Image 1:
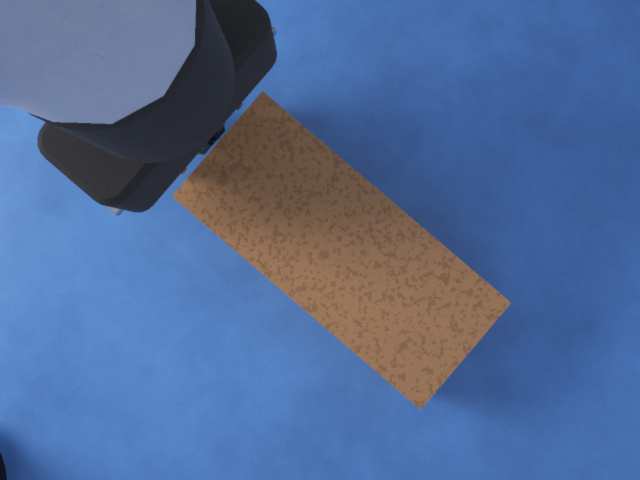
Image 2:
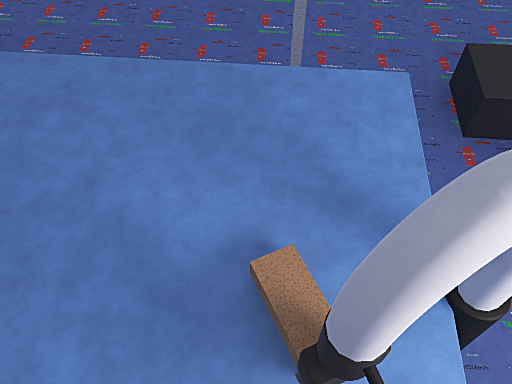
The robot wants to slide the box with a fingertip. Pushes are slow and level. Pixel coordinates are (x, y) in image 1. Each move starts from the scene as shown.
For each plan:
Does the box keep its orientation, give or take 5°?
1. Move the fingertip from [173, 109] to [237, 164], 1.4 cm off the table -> Yes.
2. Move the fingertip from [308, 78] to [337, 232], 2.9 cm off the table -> No.
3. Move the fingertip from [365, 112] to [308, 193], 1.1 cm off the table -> No.
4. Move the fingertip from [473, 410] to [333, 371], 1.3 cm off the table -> No.
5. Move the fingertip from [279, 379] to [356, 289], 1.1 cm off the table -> No.
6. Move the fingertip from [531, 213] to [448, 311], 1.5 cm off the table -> No.
